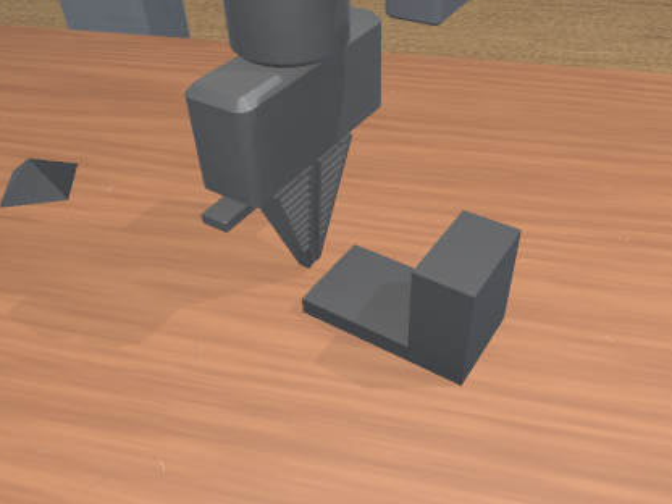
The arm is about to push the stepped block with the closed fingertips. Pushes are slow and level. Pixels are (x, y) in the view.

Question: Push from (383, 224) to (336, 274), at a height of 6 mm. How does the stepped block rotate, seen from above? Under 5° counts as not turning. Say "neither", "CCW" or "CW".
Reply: CCW
